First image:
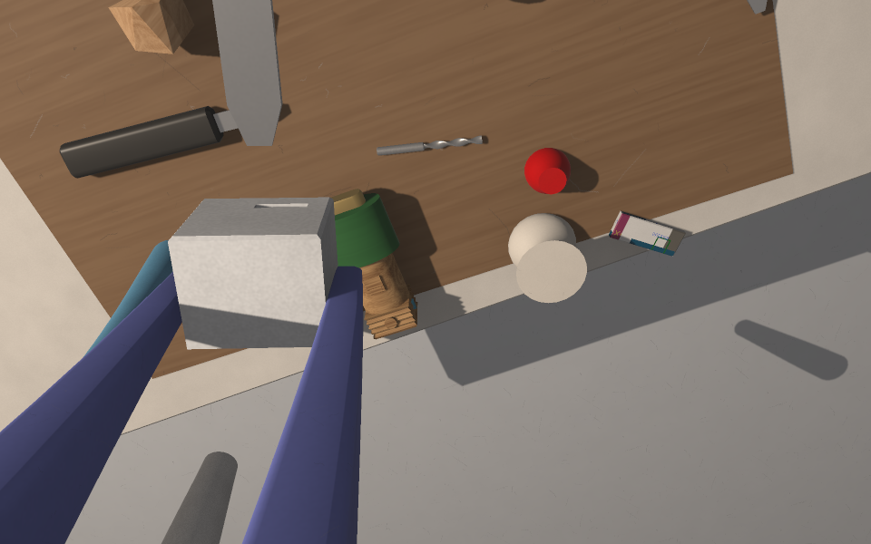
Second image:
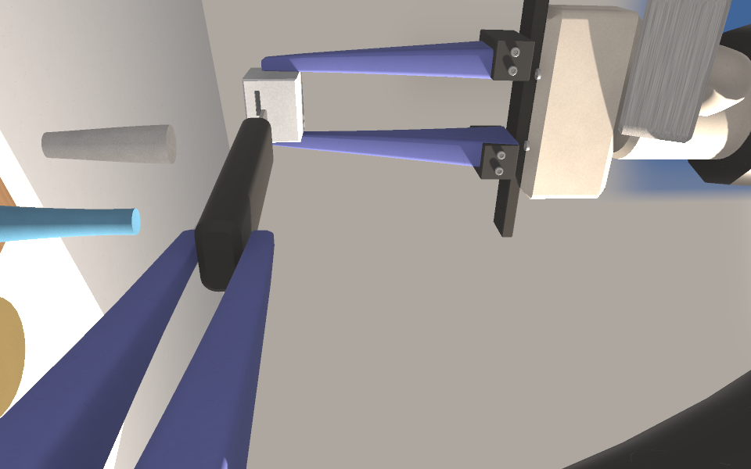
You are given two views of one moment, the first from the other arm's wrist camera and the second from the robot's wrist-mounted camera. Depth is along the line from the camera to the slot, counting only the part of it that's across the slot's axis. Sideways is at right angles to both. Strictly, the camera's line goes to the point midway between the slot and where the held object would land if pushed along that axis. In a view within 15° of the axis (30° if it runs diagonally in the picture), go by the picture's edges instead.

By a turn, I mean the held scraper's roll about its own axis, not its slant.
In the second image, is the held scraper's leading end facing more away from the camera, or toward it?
Away
